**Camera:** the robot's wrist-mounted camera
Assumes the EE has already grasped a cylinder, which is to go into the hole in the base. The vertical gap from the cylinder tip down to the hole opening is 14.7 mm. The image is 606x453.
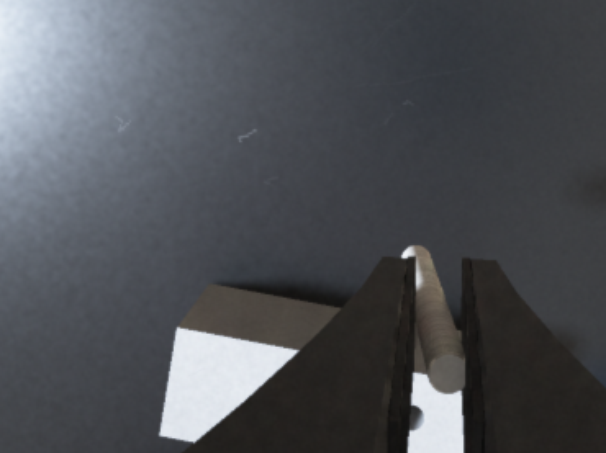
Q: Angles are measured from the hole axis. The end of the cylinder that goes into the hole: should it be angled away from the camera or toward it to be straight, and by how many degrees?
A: Toward the camera, 4°
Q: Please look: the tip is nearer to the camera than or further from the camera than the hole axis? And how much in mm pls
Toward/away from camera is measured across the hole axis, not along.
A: 34.1 mm nearer
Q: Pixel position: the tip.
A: (416, 259)
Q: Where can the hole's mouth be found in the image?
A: (411, 417)
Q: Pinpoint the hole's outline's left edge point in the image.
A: (397, 416)
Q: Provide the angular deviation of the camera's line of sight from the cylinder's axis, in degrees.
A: 16
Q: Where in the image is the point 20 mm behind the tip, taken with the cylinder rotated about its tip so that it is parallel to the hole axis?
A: (411, 309)
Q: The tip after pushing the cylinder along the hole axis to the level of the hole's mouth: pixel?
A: (418, 230)
